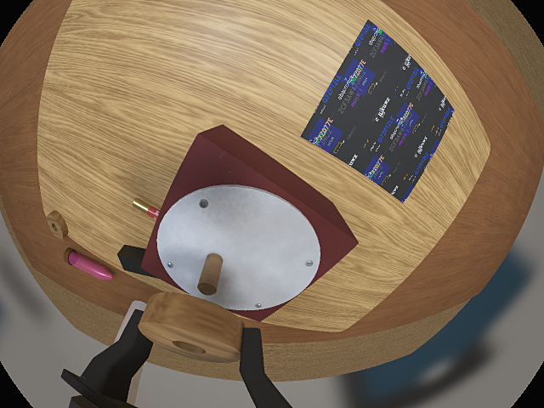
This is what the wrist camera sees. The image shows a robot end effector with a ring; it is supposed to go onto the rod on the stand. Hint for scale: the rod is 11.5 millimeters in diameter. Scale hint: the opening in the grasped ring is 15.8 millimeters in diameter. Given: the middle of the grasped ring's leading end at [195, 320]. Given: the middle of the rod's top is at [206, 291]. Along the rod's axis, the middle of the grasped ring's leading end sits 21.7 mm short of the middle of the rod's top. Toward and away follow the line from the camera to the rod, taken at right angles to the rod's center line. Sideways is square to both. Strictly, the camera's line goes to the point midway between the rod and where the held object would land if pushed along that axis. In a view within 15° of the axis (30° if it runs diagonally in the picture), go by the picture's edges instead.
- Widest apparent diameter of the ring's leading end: 100 px
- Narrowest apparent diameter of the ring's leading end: 37 px
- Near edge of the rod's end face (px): [207, 288]
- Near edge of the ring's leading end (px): [200, 298]
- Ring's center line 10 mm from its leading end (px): [191, 338]
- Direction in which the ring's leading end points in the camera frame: [0.00, -0.50, 0.87]
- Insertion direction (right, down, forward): [-0.04, -0.46, 0.89]
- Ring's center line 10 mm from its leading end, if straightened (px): [191, 337]
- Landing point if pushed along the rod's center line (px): [204, 287]
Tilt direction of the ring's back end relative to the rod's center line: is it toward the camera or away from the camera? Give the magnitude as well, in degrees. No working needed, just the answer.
3° away
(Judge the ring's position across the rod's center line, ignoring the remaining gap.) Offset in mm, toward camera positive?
3.6 mm
